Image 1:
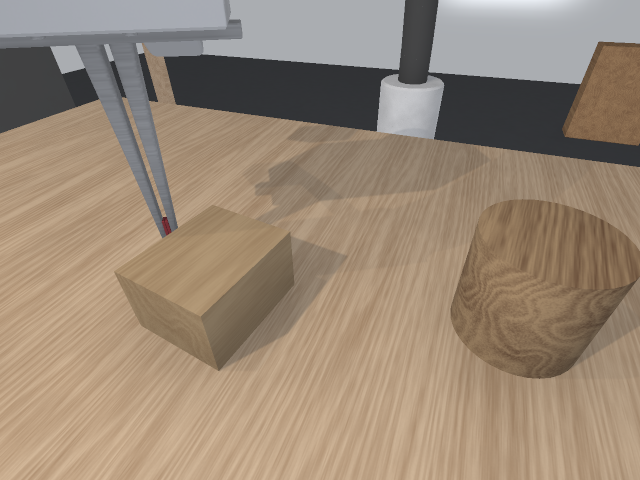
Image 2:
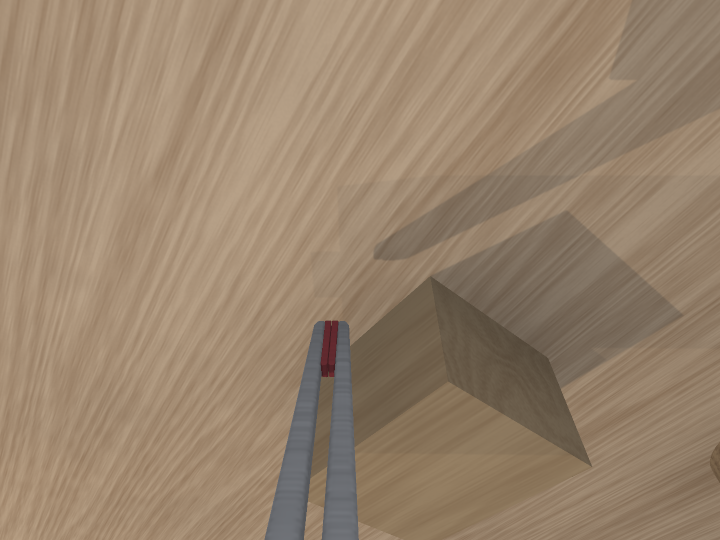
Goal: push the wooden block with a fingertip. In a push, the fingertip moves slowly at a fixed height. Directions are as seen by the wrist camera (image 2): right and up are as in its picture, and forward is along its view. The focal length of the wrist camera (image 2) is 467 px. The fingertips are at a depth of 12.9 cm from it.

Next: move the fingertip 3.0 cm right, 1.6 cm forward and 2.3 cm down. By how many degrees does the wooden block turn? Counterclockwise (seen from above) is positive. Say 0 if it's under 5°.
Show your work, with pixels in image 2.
The push goes from (332, 326) to (431, 393).
In image 2, it goes mostly right.
The center of mass is at (427, 421).
The push's line passes above the center of mass.
Pushing right, above the center of mass, turns it clockwise.
Answer: -18

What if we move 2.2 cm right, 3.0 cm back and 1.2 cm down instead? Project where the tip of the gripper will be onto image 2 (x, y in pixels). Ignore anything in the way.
(425, 400)

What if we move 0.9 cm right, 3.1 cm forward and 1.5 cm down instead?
(365, 359)
